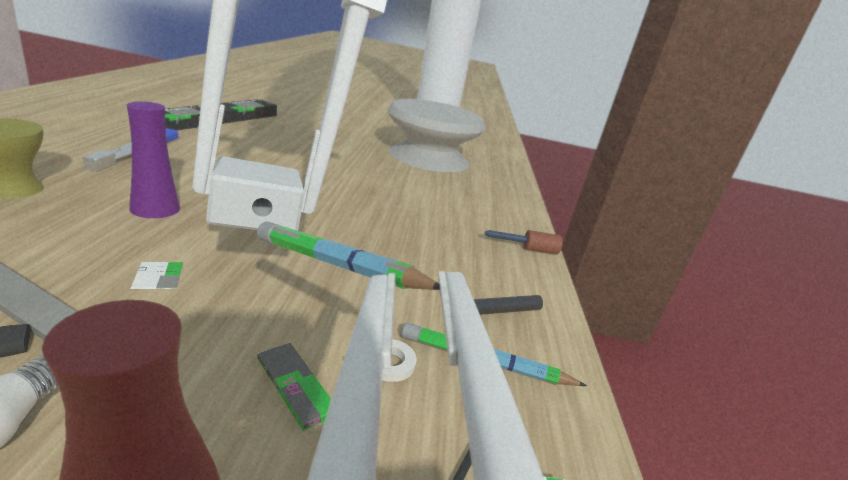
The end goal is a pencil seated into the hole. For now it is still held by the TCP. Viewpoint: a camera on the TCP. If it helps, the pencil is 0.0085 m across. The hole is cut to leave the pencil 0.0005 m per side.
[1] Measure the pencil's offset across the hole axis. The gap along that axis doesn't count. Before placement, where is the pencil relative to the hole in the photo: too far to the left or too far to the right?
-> It's too far to the right.
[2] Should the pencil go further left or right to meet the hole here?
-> left
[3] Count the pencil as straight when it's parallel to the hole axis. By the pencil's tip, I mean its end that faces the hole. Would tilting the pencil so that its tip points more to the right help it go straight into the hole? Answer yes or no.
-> yes
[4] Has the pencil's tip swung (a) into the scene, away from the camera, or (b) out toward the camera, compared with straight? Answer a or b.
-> a
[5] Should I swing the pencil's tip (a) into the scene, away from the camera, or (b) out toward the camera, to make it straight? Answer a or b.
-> b
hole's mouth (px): (262, 207)
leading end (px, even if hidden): (264, 230)
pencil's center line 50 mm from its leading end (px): (340, 255)
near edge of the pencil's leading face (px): (264, 223)
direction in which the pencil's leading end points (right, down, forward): [-0.77, -0.20, 0.61]
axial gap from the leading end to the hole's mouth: 29.6 mm
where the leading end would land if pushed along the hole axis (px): (264, 209)
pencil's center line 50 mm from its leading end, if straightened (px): (265, 283)
